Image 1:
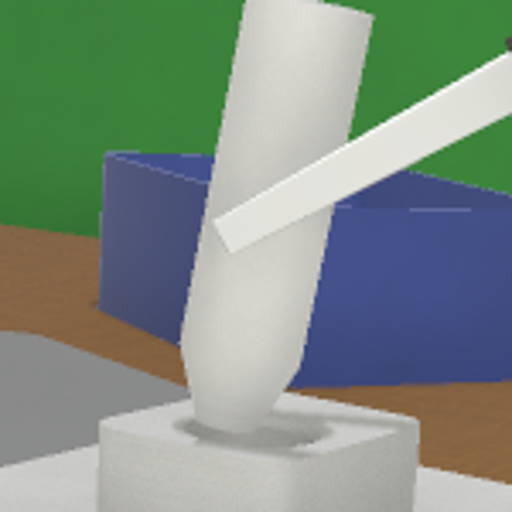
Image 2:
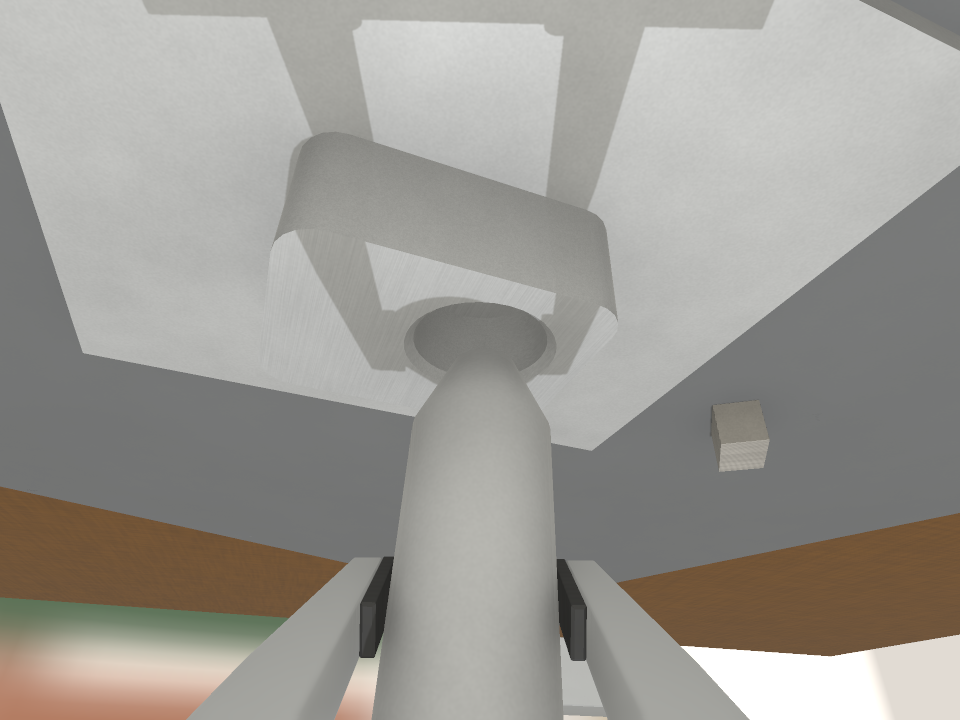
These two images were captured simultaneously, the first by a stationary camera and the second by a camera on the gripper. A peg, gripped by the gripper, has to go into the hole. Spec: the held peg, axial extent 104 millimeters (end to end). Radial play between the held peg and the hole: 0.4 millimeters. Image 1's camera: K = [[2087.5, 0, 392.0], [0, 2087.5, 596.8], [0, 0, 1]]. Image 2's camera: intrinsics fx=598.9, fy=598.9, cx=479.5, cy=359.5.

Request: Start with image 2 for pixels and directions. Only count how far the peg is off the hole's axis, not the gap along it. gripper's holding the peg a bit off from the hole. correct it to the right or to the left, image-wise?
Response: to the left
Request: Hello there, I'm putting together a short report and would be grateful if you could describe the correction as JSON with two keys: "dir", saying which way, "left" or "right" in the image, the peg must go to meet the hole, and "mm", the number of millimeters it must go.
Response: {"dir": "left", "mm": 1.1}
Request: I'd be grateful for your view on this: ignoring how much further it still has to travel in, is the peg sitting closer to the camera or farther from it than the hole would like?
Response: farther
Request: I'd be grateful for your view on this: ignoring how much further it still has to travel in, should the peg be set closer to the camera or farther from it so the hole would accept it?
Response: closer
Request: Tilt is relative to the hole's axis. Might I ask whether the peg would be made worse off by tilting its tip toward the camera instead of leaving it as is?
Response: No
